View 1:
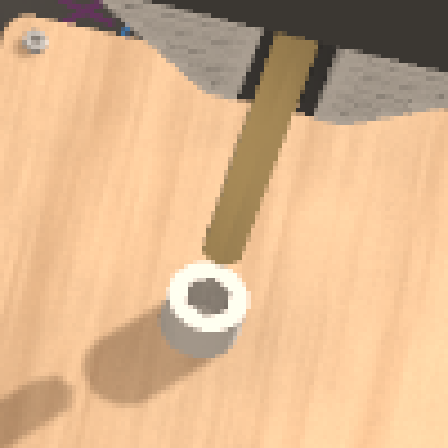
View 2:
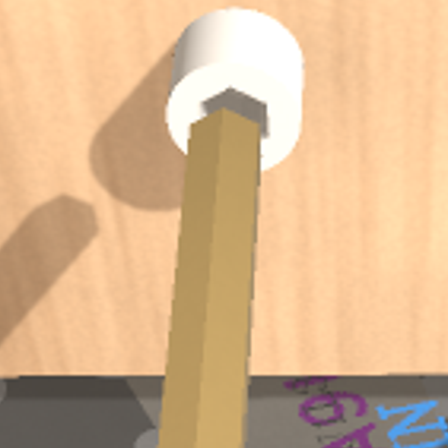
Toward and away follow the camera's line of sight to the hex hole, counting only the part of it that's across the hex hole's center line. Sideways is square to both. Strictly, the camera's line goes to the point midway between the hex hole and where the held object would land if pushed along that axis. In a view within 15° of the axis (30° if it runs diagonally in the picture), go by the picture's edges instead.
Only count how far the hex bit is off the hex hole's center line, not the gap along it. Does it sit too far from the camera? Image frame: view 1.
Yes.

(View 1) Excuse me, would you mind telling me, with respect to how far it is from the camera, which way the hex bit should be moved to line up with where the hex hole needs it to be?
Nearer the camera
